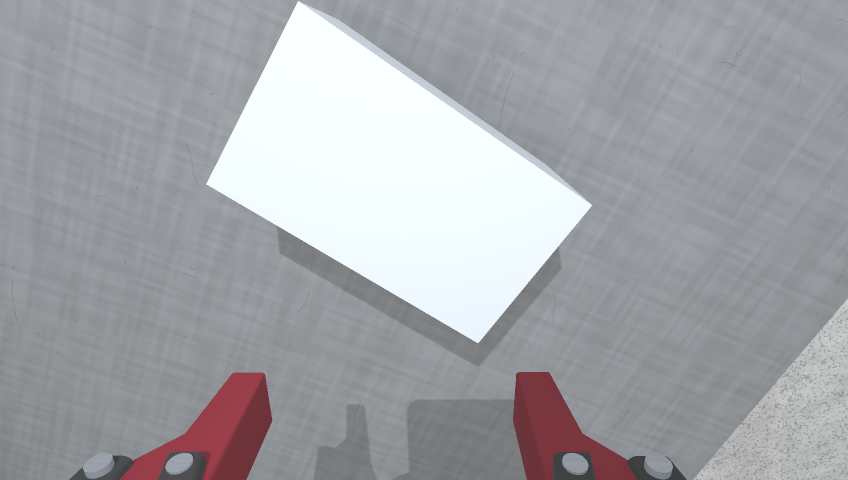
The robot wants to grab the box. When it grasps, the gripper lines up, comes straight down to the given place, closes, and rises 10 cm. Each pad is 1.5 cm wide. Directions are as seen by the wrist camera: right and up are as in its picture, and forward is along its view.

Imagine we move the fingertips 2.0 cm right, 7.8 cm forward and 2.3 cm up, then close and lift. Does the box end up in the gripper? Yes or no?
No
